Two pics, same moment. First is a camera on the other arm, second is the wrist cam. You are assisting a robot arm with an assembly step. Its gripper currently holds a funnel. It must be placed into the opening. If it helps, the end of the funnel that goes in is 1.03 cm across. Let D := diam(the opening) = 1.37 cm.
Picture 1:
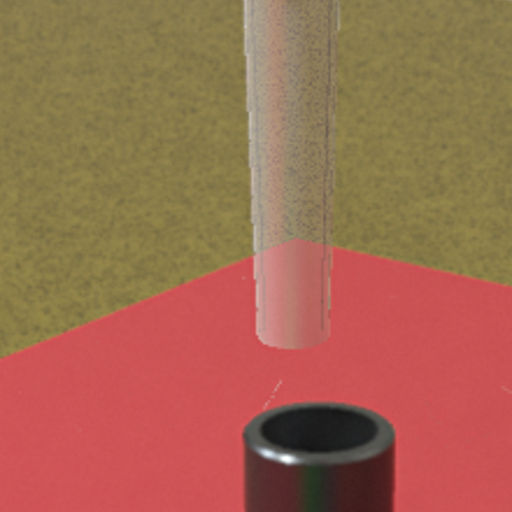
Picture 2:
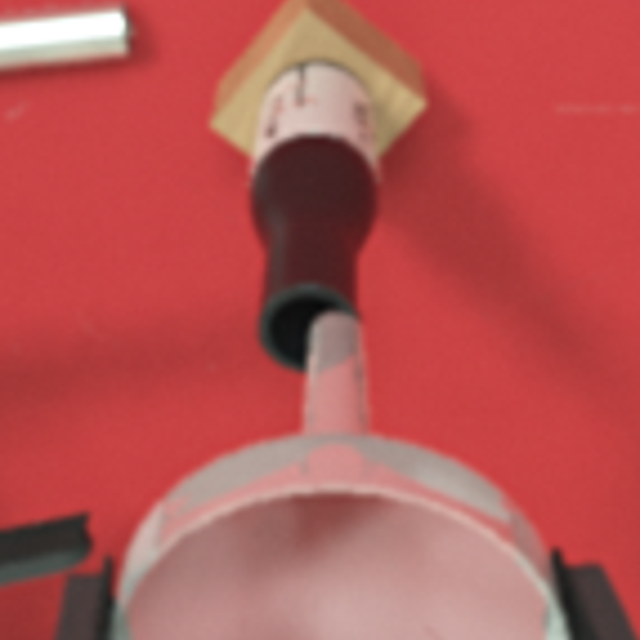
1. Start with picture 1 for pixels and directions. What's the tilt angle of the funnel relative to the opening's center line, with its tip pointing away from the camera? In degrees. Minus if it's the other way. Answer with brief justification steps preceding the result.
Tip at (293, 336)
30 mm back along its center line: (291, 77)
If it were straight, that would be at (291, 77)
The difference has a component of 0.0 px toward the camera
At about 2.09 px/mm, that's 0.0 / 2.09 = 0.0 mm
Its back end leans asin(0.0 / 30) = 0° that way
=> 0

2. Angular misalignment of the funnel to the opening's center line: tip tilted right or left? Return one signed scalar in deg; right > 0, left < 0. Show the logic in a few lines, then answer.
Tip at (293, 336)
30 mm back along its center line: (291, 77)
If it were straight, that would be at (291, 77)
The difference has a component of 0.0 px left
At about 9.19 px/mm, that's 0.0 / 9.19 = 0.0 mm
Its back end leans asin(0.0 / 30) = 0° that way
=> 0

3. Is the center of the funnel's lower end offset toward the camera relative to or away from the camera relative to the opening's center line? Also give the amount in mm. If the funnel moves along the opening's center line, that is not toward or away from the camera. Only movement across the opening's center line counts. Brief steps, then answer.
Picture 1: tip at (293, 336), opening at (319, 429)
Picture 2: tip at (337, 334), opening at (308, 331)
Let g be the gap along the axis, d the offset away from picture 1's camera, and s the offset to the right in picture 1
s ≈ -2.9 mm
In picture 1 it looks 10.7 mm out along the axis: 0.92 g + 0.4 d = 10.7
In picture 2 it looks 4.7 mm across the axis (right is positive): 0.96 d + 0.29 s = 4.7
Solving: g = 9.1 mm, d = 5.8 mm
=> Away, 5.8 mm

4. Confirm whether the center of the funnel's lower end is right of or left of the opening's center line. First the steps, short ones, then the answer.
Tip at (293, 336), opening at (319, 429)
Gap along the axis ≈ 9.2 mm
Pushed straight in, it lands at (293, 409)
Its miss has a component of 25.1 px left
Scale that way ≈ 8.67 px/mm
Offset = 25.1 / 8.67 = 2.9 mm
=> Left

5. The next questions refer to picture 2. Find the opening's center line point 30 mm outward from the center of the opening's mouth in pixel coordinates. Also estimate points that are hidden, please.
(304, 424)

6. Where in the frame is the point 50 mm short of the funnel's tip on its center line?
(336, 513)

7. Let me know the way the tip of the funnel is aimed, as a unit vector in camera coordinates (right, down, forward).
[0.07, -0.50, 0.87]

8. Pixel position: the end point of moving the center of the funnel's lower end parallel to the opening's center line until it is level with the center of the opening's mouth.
(337, 309)

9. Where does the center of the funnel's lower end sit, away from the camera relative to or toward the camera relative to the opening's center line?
Toward
